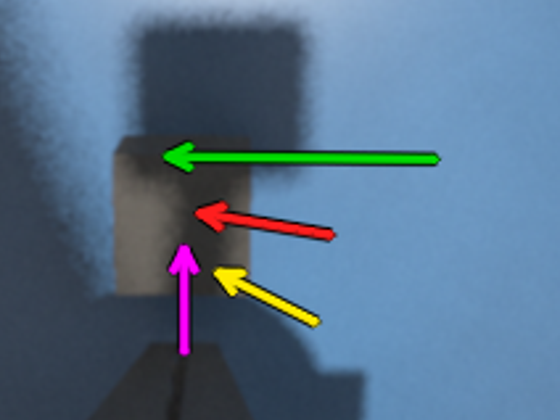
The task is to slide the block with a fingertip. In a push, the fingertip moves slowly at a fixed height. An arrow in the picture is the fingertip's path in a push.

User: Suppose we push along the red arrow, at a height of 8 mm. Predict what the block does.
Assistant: It slides along with almost no turn.
